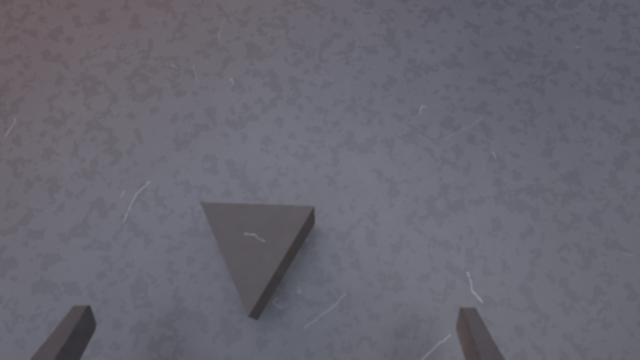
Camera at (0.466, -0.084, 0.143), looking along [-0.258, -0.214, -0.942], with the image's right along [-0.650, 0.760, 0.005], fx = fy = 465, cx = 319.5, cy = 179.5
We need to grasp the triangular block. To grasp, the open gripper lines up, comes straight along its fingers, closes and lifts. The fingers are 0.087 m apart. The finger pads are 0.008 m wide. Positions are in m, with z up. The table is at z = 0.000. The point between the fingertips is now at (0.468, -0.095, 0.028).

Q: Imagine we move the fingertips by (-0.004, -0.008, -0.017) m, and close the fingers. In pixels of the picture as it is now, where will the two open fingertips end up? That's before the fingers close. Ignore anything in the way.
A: (113, 286) and (425, 288)

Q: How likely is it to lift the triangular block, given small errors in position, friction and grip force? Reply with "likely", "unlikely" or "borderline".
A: borderline

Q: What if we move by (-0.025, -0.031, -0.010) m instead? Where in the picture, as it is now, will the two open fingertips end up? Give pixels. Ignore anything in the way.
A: (104, 175) and (408, 177)

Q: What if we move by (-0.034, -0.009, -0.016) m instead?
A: (189, 205) and (484, 207)
